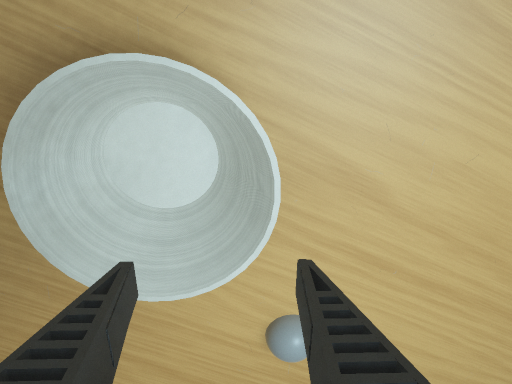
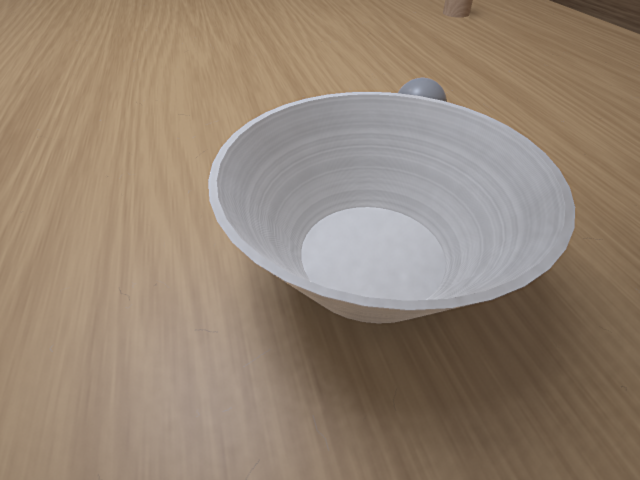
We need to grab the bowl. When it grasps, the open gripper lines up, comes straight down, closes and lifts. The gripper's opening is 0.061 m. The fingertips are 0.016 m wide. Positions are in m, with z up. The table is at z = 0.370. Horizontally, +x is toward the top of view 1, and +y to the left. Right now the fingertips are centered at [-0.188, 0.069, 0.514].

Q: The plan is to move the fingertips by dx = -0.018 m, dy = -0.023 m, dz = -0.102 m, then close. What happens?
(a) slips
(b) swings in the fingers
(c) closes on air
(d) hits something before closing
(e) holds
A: b

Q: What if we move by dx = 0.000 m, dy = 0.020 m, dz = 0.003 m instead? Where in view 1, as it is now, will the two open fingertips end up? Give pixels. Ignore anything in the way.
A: [79, 284] and [243, 282]

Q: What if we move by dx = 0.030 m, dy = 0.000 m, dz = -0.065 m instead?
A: [158, 145] and [283, 144]

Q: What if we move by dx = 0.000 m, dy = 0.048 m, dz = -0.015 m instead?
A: [26, 257] and [176, 256]

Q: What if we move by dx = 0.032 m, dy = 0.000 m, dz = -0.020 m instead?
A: [137, 181] and [293, 179]

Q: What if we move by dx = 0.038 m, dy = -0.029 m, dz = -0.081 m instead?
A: [217, 118] and [335, 118]

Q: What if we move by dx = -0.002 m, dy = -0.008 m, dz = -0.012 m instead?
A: [163, 263] and [312, 261]

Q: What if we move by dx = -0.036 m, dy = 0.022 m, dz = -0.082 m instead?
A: [137, 241] and [241, 240]
